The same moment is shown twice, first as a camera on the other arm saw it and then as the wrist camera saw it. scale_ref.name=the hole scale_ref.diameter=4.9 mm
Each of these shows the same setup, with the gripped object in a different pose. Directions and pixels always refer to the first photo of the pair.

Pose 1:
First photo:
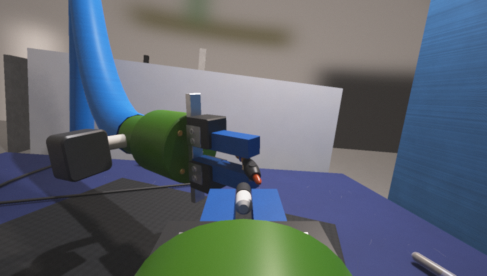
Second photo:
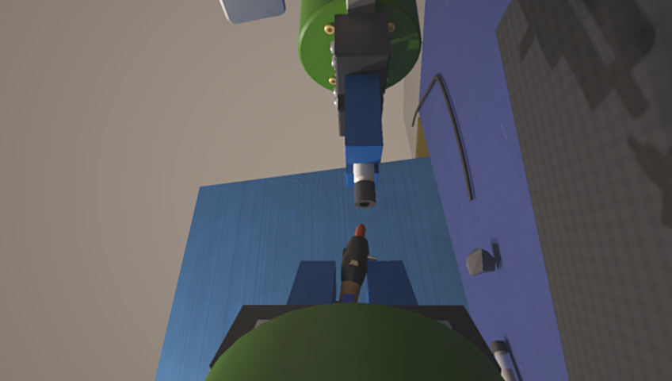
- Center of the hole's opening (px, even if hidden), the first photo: (243, 188)
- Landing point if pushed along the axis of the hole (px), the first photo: (260, 187)
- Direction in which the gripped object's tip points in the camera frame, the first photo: [0.27, 0.39, -0.88]

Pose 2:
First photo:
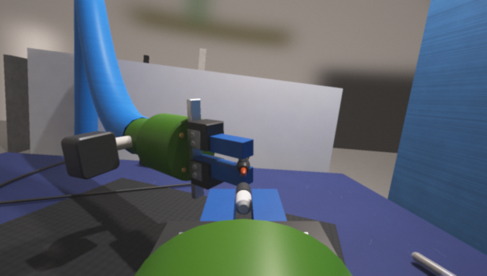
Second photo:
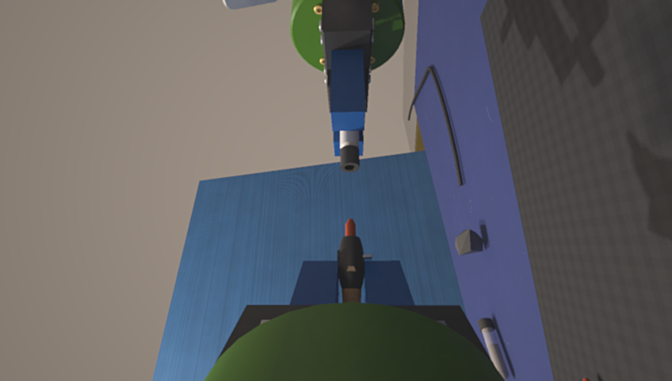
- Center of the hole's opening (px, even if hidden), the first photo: (243, 188)
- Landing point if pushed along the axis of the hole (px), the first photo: (243, 188)
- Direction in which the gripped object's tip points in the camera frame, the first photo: [0.00, 0.23, -0.97]

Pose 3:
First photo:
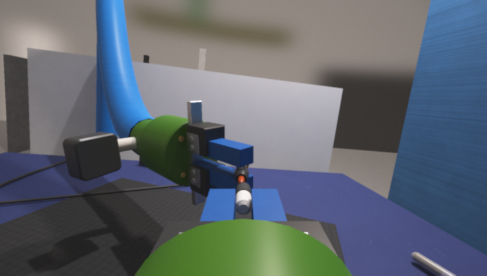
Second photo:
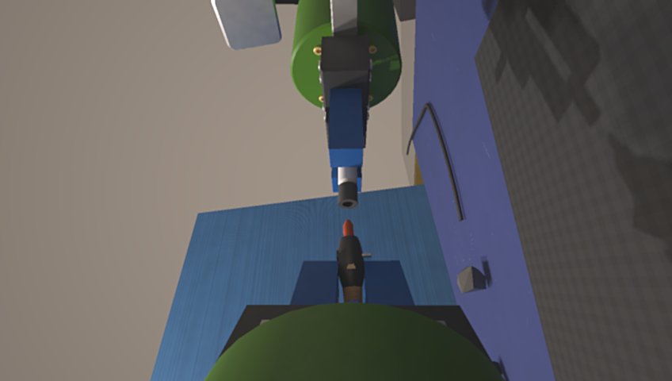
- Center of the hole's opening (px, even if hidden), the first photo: (243, 188)
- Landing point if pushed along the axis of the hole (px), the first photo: (240, 188)
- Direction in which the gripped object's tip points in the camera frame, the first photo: [-0.01, 0.18, -0.98]

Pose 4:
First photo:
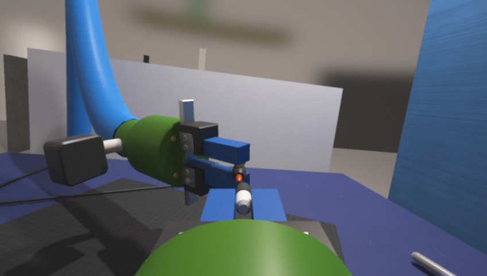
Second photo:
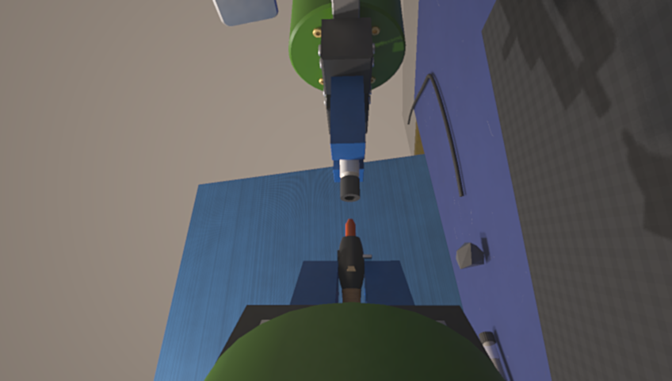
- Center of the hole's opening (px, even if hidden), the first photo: (243, 188)
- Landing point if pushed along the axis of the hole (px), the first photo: (238, 189)
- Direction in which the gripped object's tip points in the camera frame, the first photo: [0.01, 0.23, -0.97]

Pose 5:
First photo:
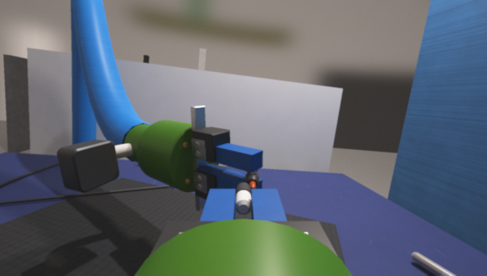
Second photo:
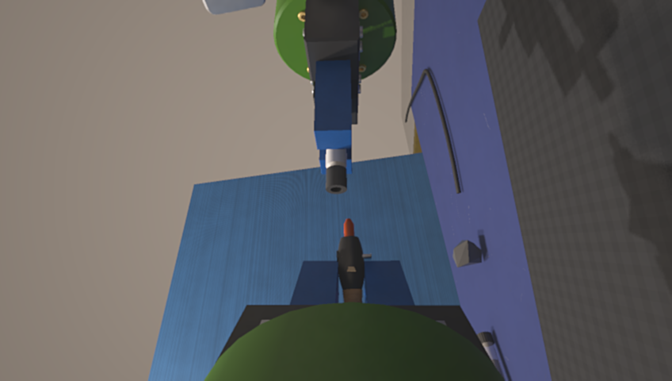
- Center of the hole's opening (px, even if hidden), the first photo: (243, 188)
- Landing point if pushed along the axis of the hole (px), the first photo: (253, 196)
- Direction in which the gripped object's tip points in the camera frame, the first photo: [-0.02, 0.19, -0.98]

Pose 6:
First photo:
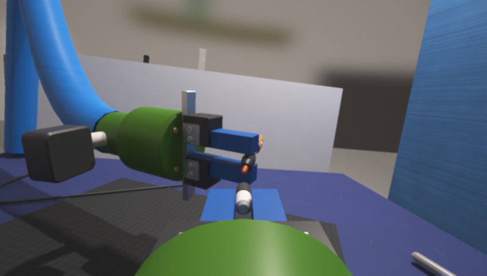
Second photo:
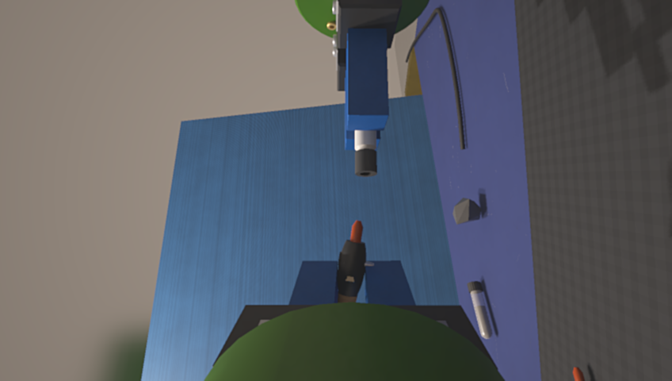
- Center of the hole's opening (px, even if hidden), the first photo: (243, 188)
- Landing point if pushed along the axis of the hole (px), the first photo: (243, 184)
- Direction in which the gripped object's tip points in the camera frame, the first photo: [-0.21, 0.36, -0.91]
